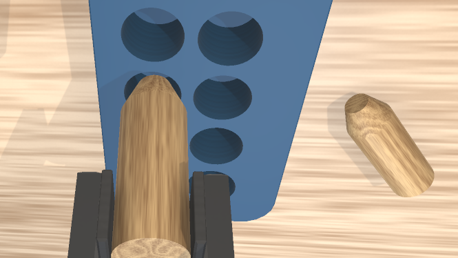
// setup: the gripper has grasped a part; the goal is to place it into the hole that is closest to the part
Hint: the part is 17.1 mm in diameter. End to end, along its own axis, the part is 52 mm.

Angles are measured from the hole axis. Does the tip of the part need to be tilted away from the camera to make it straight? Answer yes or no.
yes
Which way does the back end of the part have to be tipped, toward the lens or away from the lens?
Toward the lens
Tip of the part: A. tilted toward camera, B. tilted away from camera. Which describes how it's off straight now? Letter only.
A
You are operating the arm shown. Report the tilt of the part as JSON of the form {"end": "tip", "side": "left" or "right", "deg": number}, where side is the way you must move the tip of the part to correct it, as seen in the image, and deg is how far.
{"end": "tip", "side": "right", "deg": 5}
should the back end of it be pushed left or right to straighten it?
left
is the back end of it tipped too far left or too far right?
right
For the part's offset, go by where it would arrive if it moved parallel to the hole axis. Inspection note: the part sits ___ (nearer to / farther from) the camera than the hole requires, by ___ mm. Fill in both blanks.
Farther from, 6 mm
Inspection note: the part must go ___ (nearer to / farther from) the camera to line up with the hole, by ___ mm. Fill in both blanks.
Nearer to, 6 mm
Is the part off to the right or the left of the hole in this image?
The right
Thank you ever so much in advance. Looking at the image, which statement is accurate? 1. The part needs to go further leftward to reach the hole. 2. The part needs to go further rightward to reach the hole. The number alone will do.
1
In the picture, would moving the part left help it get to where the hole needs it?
Yes
